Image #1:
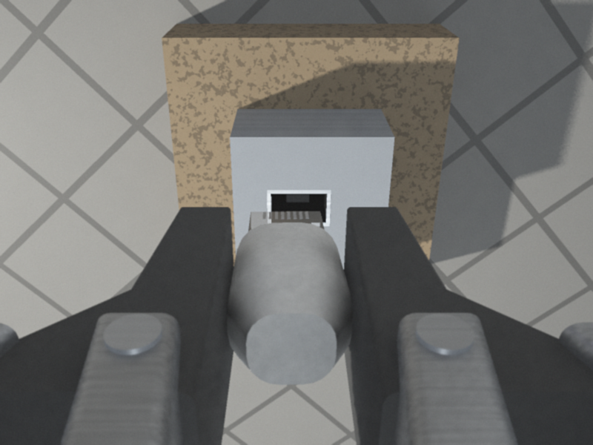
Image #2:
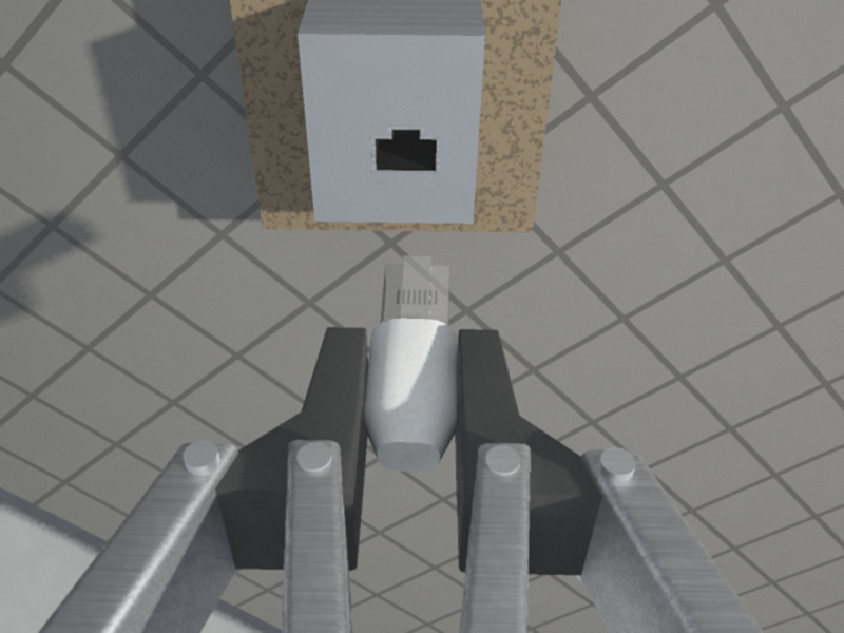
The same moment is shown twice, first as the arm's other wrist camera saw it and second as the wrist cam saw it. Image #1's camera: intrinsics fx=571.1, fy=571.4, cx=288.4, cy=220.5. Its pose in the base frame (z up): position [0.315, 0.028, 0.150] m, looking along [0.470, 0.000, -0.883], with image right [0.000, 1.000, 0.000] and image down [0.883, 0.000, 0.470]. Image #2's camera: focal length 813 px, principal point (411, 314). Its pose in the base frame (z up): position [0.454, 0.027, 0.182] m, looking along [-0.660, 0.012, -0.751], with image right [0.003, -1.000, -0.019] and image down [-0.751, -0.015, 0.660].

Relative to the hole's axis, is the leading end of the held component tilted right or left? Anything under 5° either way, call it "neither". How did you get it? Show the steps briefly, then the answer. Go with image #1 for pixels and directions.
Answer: Leading end at (285, 229)
30 mm back along its center line: (289, 315)
If it were straight, that would be at (284, 347)
The difference has a component of 6.1 px right
At about 8.24 px/mm, that's 6.1 / 8.24 = 0.7 mm
Its tail end leans asin(0.7 / 30) = 1° that way, so its leading end points left
So: neither
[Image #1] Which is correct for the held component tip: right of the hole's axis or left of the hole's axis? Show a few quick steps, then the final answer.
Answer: Leading end at (285, 229), hole at (298, 208)
Gap along the axis ≈ 26.8 mm
Pushed straight in, it lands at (286, 168)
Its miss has a component of 12.1 px left
Scale that way ≈ 4.66 px/mm
Offset = 12.1 / 4.66 = 2.6 mm
So: left
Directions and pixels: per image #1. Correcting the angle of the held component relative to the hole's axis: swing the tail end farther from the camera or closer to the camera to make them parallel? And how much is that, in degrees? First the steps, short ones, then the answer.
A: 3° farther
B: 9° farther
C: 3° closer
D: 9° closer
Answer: If it were straight, the held component would be seen about 29° from end-on
It's seen about 20° from end-on
Its tail end leans 29 - 20 = 9° closer to the camera, so its leading end points farther from the camera
So: B
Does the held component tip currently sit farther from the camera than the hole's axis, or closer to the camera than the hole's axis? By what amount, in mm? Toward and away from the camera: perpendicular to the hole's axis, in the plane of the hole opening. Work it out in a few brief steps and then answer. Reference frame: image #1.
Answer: Image #1: leading end at (285, 229), hole at (298, 208)
Image #2: leading end at (417, 276), hole at (405, 155)
Let g be the gap along the axis, d the offset away from image #1's camera, and s the offset to the right in image #1
s ≈ -2.6 mm
In image #1 it looks 3.5 mm out along the axis: 0.45 g + 0.89 d + 0.02 s = 3.5
In image #2 it looks 21.6 mm out along the axis: 0.5 g - 0.86 d + 0.05 s = 21.6
Solving: g = 26.9 mm, d = -9.6 mm
So: 9.6 mm closer
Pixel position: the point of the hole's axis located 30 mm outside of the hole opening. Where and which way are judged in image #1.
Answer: (301, 286)
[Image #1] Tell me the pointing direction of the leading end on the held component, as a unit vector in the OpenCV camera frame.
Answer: [-0.02, -0.33, 0.94]
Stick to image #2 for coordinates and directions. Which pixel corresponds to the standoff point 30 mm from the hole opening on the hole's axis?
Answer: (401, 244)
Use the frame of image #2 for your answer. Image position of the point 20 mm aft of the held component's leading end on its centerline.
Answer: (413, 364)
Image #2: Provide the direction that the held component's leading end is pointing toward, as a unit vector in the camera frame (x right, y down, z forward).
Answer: [0.04, -0.77, 0.64]
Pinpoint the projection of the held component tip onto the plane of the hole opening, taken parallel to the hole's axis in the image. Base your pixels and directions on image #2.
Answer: (419, 195)
